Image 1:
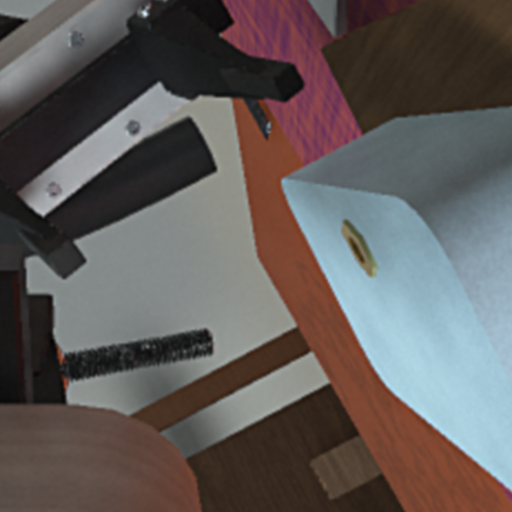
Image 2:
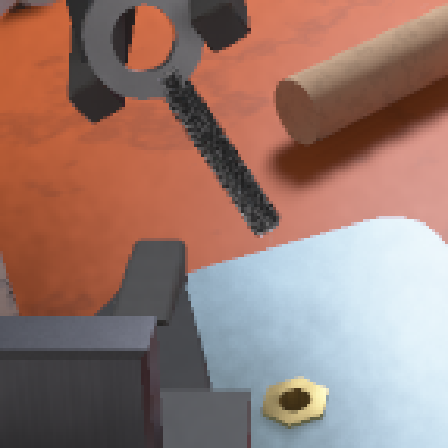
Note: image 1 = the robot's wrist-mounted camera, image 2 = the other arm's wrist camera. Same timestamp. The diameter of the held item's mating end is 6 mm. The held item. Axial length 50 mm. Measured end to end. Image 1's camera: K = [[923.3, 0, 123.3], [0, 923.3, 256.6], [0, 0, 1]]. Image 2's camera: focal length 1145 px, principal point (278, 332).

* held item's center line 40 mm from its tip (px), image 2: (142, 37)
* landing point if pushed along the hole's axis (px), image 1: (367, 257)
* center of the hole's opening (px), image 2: (294, 400)
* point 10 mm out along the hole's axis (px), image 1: (314, 272)
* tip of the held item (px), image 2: (267, 226)

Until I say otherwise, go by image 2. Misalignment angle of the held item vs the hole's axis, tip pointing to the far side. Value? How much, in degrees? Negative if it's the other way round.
-10
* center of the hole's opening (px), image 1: (356, 250)

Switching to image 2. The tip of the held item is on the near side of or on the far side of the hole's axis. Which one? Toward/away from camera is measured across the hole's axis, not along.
far side

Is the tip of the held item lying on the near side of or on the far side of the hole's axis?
far side

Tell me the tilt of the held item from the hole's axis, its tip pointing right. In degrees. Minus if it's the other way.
25
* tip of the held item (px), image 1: (209, 341)
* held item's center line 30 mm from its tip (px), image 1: (66, 367)
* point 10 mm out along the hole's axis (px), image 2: (290, 360)
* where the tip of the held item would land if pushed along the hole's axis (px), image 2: (286, 378)

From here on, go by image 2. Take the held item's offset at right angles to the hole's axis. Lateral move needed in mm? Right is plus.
1 mm
